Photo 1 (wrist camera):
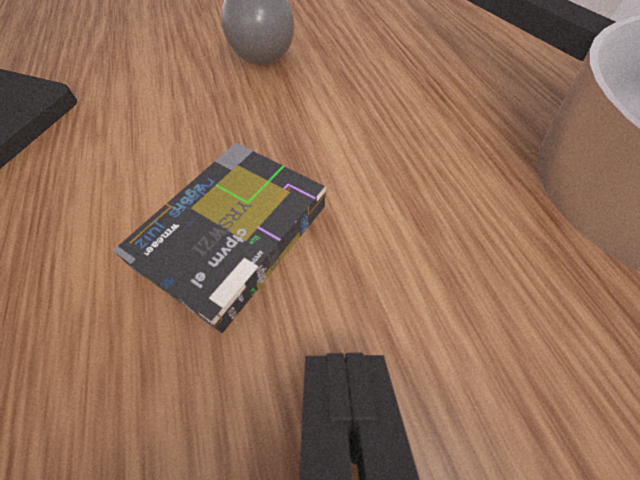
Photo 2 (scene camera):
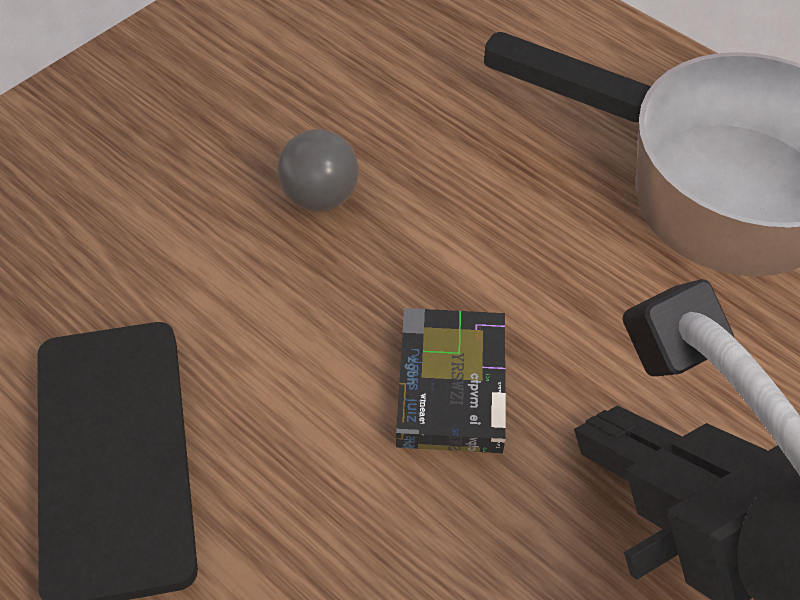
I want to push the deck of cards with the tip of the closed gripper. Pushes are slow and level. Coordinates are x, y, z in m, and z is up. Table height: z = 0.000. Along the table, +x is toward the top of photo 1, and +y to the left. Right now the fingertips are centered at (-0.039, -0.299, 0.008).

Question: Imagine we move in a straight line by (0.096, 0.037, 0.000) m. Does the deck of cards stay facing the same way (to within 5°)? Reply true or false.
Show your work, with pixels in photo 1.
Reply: The push goes from (344, 372) to (270, 187).
In photo 1, it goes mostly up.
The center of mass is at (230, 226).
The push's line passes right of the center of mass.
Pushing up, right of the center of mass, turns it counterclockwise.
Answer: false
